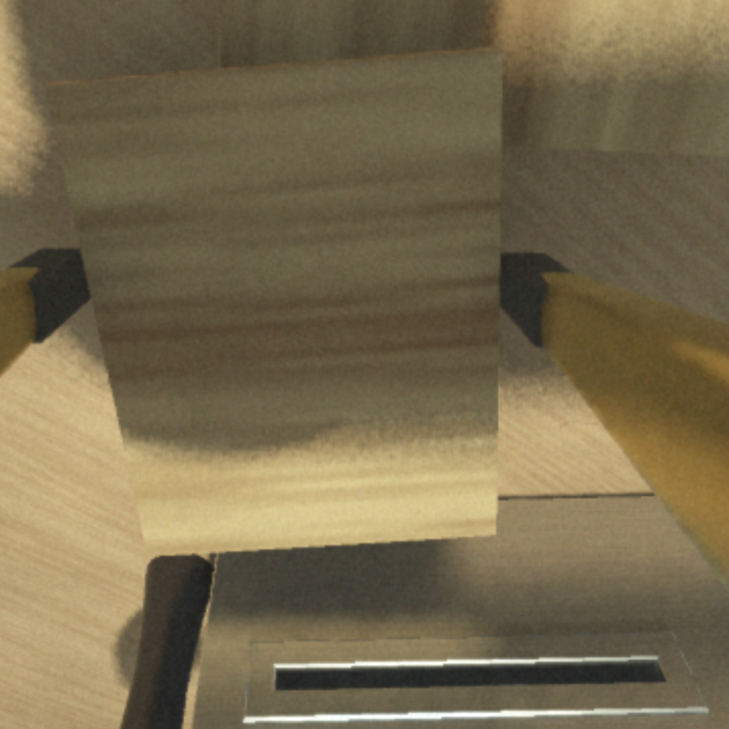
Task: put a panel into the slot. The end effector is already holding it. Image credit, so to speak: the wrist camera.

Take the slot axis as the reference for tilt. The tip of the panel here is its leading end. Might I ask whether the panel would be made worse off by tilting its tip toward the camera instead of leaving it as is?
Yes

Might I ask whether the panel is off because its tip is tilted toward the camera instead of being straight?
Yes

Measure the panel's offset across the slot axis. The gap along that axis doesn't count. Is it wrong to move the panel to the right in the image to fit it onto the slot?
No

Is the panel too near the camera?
No

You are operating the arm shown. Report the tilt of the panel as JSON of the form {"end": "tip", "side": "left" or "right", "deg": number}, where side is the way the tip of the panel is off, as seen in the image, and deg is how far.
{"end": "tip", "side": "right", "deg": 4}
